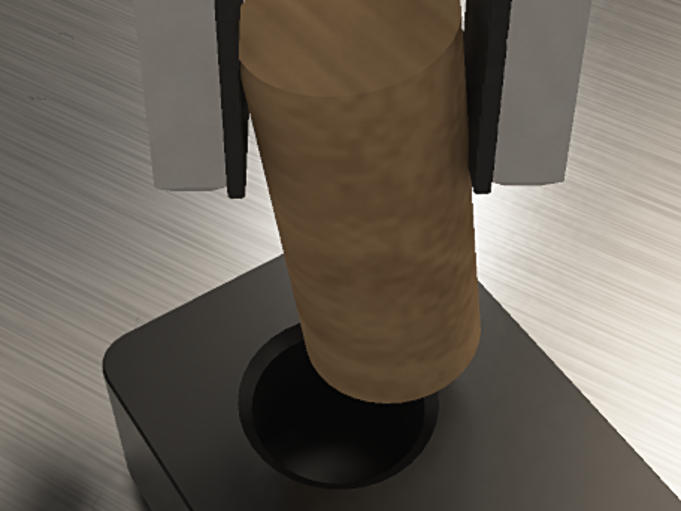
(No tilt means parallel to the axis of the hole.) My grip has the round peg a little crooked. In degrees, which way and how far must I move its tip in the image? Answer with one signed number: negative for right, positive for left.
8°

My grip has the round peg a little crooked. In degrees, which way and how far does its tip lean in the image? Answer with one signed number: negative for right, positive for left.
-8°

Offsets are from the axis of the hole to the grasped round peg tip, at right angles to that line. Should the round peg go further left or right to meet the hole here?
left

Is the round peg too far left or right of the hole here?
right

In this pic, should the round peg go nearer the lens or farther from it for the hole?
Nearer

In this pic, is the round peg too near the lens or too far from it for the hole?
Too far

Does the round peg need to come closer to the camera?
Yes.

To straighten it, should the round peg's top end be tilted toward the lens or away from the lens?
Toward the lens, 2 degrees.

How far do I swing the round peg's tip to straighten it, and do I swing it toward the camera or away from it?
2°, away from the camera

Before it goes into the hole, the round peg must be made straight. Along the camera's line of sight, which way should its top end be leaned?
Toward the camera
